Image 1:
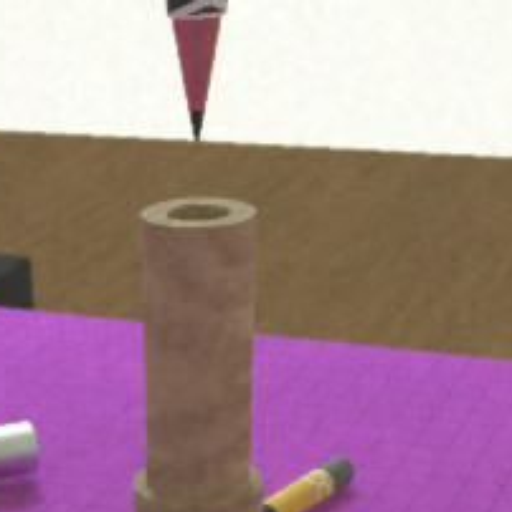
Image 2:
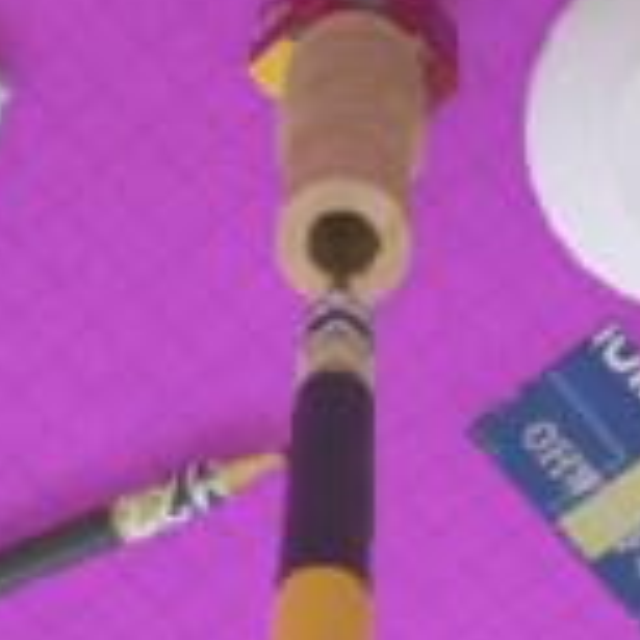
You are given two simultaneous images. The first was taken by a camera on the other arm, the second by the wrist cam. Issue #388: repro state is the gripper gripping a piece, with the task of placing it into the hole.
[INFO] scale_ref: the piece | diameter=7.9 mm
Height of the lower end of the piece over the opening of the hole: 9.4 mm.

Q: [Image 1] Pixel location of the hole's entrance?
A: (198,212)
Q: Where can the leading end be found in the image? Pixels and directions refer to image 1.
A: (197,139)
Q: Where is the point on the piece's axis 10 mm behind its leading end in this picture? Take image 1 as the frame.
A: (196,57)
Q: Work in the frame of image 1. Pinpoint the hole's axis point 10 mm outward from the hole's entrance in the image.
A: (198,134)
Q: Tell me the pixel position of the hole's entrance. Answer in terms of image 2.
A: (342,244)
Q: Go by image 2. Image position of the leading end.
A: (341,274)
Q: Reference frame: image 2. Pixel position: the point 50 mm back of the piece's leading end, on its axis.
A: (330,467)
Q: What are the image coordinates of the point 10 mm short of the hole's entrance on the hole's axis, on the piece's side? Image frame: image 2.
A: (340,274)
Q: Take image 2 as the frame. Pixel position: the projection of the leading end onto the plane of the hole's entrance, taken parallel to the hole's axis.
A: (343,246)
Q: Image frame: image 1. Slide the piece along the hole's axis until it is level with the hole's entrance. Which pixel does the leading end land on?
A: (196,211)
